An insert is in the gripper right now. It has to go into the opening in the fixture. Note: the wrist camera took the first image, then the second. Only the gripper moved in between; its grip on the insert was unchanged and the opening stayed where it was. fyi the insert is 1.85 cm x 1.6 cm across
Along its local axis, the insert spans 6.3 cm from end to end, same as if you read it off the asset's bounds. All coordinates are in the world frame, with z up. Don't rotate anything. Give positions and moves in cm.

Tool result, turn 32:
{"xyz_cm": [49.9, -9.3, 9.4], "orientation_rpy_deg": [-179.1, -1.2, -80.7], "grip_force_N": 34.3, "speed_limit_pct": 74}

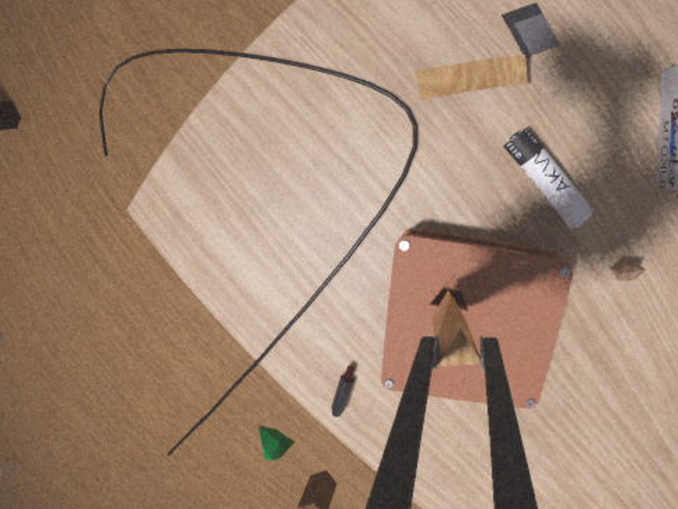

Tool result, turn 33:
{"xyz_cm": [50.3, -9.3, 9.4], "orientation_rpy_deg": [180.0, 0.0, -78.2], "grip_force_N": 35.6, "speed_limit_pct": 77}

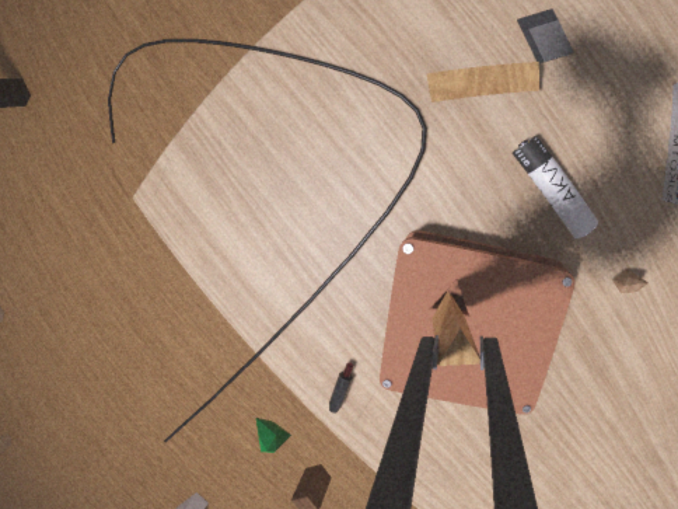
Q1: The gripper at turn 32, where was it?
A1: [49.9, -9.3, 9.4]
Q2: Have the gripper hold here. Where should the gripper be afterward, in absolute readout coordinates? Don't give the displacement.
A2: [50.3, -9.3, 9.4]
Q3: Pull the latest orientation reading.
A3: [180.0, 0.0, -78.2]
